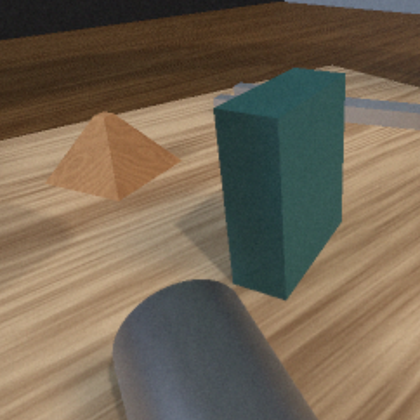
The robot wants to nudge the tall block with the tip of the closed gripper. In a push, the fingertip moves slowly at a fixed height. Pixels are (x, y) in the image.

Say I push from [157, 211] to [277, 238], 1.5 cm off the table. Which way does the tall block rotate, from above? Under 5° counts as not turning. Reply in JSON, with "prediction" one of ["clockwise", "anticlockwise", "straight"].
{"prediction": "anticlockwise"}
